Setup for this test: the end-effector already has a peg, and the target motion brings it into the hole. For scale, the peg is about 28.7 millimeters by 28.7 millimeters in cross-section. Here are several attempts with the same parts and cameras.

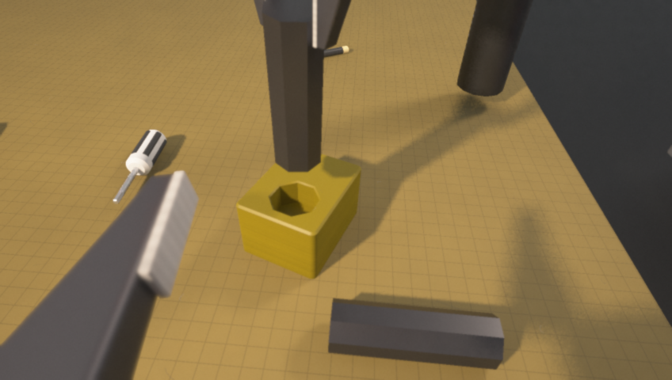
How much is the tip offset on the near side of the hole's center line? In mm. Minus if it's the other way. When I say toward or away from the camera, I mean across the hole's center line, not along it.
-7.1

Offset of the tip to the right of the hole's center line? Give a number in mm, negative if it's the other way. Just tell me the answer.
3.3
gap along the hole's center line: 29.8 mm

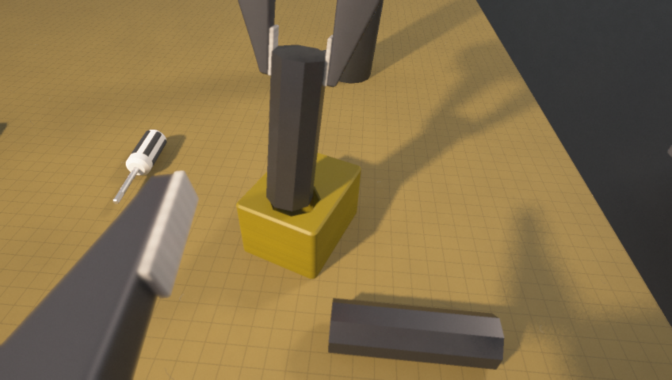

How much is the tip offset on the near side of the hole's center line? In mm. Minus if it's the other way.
1.4

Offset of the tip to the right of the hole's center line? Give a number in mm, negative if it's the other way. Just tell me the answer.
-3.3
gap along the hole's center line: 2.5 mm

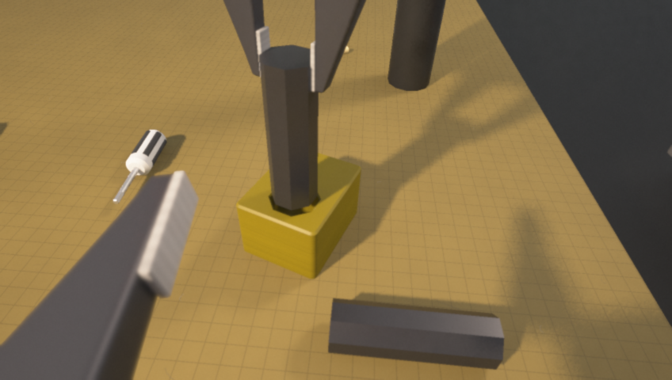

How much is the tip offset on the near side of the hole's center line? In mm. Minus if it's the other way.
0.0

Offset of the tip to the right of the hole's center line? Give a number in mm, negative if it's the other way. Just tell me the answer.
0.0
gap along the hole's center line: 3.6 mm

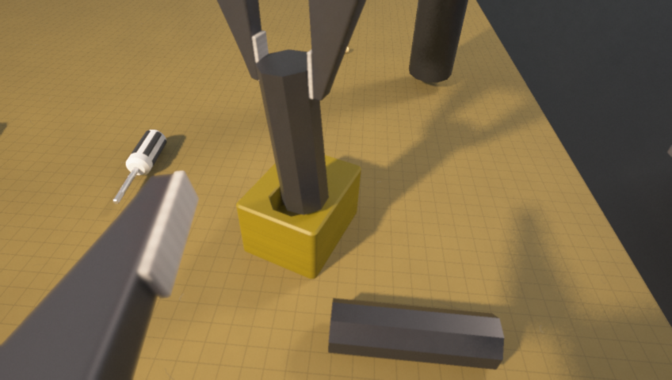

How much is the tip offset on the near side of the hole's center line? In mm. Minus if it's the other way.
3.9

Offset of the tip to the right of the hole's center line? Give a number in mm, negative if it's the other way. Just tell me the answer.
7.3
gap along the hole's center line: 3.0 mm

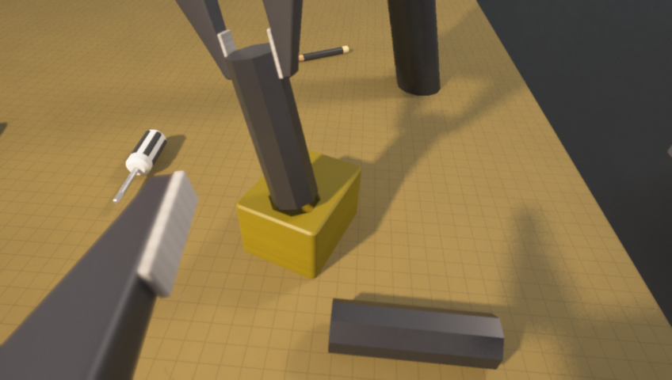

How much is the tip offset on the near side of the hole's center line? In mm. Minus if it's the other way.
3.9

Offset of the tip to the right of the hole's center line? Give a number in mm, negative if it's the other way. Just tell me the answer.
0.6
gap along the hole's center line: 4.9 mm
